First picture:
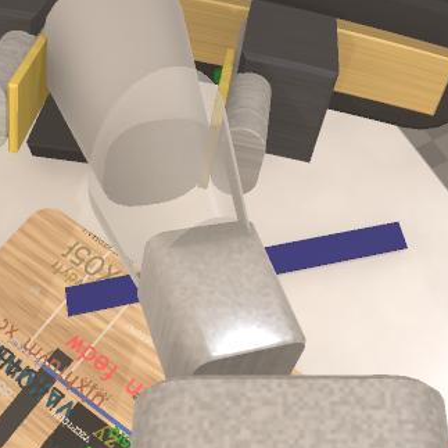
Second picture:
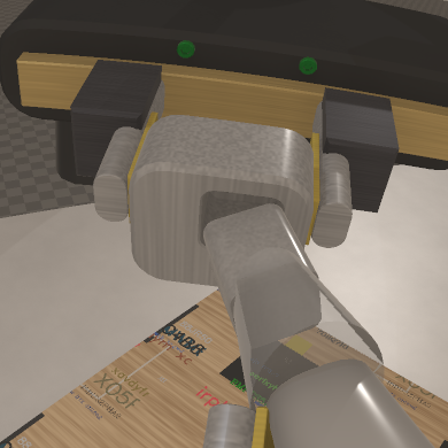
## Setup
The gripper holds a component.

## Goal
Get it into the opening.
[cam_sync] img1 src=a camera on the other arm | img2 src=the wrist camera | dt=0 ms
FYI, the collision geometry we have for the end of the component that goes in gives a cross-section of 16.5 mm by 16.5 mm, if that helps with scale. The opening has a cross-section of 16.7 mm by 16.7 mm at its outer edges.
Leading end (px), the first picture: (241, 380)
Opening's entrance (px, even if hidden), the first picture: (253, 421)
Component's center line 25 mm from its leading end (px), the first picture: (185, 237)
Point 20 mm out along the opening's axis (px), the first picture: (254, 297)
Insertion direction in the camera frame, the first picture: [0.00, 0.81, -0.59]
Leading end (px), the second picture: (245, 240)
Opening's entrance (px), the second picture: (239, 225)
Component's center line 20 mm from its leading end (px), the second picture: (277, 310)
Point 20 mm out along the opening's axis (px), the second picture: (231, 298)
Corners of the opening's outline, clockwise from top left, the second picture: (202, 190), (284, 200), (273, 257), (199, 248)
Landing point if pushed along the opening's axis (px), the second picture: (247, 222)
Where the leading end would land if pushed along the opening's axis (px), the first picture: (240, 417)
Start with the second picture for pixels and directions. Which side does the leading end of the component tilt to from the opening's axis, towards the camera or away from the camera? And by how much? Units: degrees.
5° away
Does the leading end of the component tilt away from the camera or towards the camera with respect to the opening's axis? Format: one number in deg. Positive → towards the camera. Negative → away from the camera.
-5
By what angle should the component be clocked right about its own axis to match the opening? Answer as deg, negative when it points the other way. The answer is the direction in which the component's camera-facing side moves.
+13
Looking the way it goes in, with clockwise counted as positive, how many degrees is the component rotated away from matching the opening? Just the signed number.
-13
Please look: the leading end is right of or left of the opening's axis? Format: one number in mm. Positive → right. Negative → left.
+1.6
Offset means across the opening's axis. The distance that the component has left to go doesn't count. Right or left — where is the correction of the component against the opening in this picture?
Left
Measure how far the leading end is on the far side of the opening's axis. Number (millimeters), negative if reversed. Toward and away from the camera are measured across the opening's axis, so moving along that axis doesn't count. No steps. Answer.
-1.2
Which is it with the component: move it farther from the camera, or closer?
Move it farther from the camera, 1.2 mm.
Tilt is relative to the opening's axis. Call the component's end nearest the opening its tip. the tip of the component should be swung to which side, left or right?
right
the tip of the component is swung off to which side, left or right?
left
